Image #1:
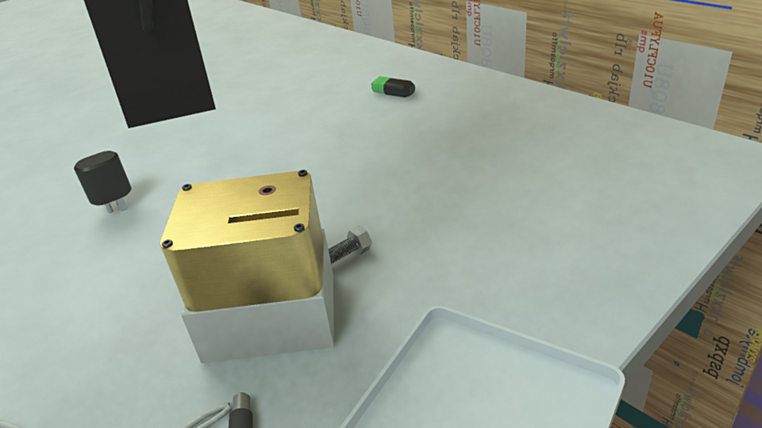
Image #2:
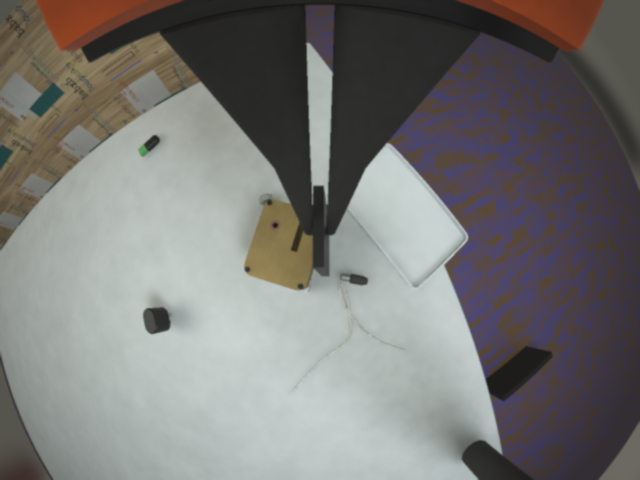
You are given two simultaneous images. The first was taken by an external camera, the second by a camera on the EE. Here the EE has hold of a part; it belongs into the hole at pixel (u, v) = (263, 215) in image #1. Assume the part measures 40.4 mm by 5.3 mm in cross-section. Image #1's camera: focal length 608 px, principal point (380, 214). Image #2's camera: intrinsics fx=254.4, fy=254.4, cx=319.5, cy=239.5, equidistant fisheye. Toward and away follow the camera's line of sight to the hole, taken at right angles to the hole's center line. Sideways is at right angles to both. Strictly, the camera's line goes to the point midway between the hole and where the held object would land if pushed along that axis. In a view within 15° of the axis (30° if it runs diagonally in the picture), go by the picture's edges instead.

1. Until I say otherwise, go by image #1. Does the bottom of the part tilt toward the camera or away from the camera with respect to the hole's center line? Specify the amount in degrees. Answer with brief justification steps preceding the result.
Bottom at (172, 117)
50 mm back along its center line: (139, 8)
If it were straight, that would be at (137, 11)
The difference has a component of 2.2 px away from the camera
At about 0.62 px/mm, that's 2.2 / 0.62 = 3.5 mm
Its top leans asin(3.5 / 50) = 4° that way, so its bottom points toward the camera
Answer: Toward, 4°
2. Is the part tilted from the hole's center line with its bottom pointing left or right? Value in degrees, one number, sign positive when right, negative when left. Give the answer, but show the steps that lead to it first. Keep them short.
Bottom at (172, 117)
50 mm back along its center line: (139, 8)
If it were straight, that would be at (137, 11)
The difference has a component of 3.1 px right
At about 2.46 px/mm, that's 3.1 / 2.46 = 1.3 mm
Its top leans asin(1.3 / 50) = 1° that way, so its bottom points left
Answer: -1
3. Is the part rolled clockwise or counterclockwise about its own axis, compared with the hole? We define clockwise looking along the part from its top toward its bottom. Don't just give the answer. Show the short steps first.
Across its bottom, its midline runs from (128, 126) to (215, 107)
Matched to the hole, that would run from (130, 122) to (215, 112)
So it's rolled about 16° counterclockwise
Answer: Counterclockwise
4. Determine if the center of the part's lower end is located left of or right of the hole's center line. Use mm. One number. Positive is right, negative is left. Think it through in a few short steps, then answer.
Bottom at (172, 117), hole at (263, 215)
Gap along the axis ≈ 85.8 mm
Pushed straight in, it lands at (219, 256)
Its miss has a component of 53.8 px left
Scale that way ≈ 1.78 px/mm
Offset = 53.8 / 1.78 = 30.2 mm
Answer: -30.2
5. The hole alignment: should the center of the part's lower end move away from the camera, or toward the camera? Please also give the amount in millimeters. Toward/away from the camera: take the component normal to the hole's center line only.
Away, 26.5 mm
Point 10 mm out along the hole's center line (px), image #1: (259, 202)
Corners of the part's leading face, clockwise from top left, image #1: (128, 124), (215, 106), (216, 109), (128, 128)
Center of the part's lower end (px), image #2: (325, 247)
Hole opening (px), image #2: (299, 232)
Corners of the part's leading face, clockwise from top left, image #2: (322, 220), (329, 219), (329, 276), (322, 276)
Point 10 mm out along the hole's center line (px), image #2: (298, 230)
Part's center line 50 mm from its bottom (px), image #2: (320, 229)
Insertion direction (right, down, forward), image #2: [0.01, 0.19, 0.98]
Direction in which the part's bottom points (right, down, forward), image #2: [0.08, 0.21, 0.97]
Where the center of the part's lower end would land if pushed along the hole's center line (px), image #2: (324, 260)
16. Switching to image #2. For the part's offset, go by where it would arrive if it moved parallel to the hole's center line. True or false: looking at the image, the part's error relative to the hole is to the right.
True
